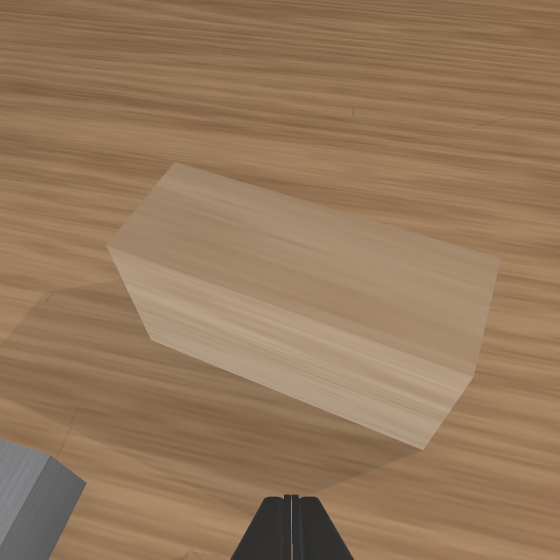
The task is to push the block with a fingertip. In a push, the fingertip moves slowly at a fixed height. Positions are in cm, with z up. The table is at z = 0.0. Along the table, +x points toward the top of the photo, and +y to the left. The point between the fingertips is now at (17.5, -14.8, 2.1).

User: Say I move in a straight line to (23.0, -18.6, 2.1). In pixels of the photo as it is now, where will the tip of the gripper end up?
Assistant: (413, 317)

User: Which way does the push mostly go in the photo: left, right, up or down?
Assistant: up

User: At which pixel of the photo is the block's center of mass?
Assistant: (298, 305)

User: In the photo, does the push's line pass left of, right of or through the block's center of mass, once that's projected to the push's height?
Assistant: Right of it

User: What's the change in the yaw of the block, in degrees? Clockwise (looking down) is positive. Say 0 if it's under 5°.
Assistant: -33
